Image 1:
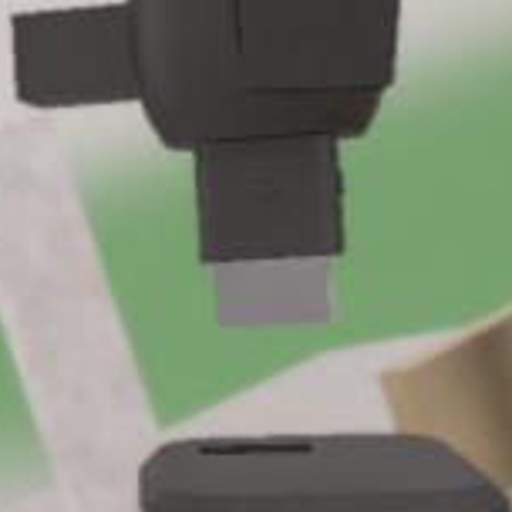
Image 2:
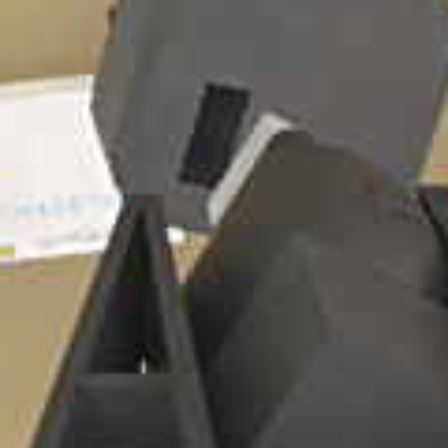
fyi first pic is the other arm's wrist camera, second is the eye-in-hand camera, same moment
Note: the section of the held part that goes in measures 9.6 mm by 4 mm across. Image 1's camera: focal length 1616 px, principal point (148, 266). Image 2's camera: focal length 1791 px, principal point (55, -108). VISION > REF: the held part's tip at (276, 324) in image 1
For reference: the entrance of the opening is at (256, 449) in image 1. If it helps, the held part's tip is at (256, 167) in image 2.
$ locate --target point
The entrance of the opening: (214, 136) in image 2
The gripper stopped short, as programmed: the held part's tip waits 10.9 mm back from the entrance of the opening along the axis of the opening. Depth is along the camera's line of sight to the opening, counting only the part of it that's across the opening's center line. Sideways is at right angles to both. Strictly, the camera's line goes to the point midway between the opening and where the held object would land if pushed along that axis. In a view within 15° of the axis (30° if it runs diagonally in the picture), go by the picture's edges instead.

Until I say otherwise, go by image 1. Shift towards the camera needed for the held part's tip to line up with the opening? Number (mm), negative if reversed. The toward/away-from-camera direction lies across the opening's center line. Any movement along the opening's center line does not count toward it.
-0.8
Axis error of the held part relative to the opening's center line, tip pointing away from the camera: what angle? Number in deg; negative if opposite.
-5
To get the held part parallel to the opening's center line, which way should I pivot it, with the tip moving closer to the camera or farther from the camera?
Farther
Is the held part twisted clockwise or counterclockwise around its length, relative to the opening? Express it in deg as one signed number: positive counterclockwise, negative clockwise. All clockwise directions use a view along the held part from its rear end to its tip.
-14
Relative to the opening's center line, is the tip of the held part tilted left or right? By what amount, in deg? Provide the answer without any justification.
3° right
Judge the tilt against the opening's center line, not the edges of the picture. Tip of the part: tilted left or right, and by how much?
Right by 3°
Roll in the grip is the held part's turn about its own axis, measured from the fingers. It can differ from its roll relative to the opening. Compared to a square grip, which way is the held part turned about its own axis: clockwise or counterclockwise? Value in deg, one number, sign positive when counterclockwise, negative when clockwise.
-31
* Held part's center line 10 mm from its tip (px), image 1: (269, 207)
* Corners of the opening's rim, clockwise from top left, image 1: (197, 446), (309, 443), (316, 452), (201, 455)
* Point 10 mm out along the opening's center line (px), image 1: (254, 333)
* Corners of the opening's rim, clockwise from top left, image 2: (207, 81), (251, 91), (221, 190), (177, 181)
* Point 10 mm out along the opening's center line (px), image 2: (237, 180)
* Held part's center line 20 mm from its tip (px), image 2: (290, 276)
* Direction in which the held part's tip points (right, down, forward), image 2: [-0.02, -0.25, 0.97]
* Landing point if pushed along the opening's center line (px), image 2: (230, 121)
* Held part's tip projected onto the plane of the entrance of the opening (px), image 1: (278, 450)
